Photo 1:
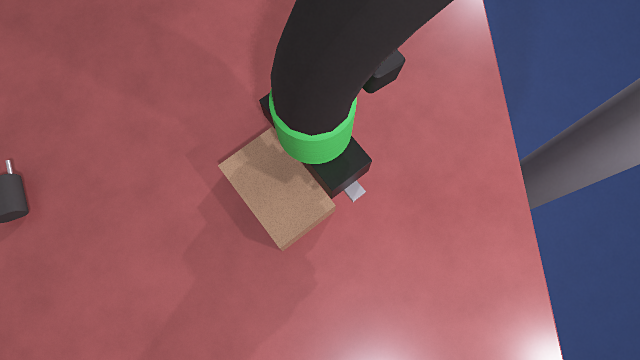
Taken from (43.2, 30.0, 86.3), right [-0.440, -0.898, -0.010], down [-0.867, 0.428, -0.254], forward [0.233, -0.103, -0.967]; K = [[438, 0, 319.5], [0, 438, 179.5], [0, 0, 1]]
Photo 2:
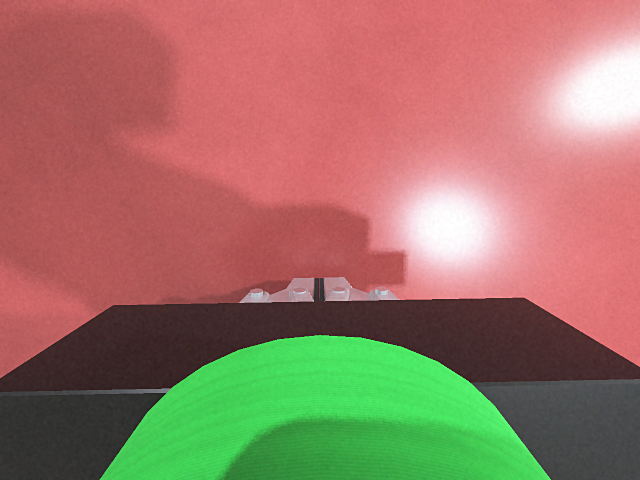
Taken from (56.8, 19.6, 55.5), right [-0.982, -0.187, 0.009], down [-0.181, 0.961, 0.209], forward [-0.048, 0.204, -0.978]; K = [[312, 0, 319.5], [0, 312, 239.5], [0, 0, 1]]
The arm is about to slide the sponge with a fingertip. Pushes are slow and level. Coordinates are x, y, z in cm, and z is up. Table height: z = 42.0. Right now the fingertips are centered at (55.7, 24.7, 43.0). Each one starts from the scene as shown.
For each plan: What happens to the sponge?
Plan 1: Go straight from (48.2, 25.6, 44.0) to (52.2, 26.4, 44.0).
It slides, and turns counterclockwise by about 15° (seen from above).
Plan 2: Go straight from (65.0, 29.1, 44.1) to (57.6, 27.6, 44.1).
It slides, and turns clockwise by about 15° (seen from above).
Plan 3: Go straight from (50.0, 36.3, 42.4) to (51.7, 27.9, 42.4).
It slides, and turns counterclockwise by about 30° (seen from above).
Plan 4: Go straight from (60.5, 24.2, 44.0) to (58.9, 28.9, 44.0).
It slides, and turns counterclockwise by about 20° (seen from above).
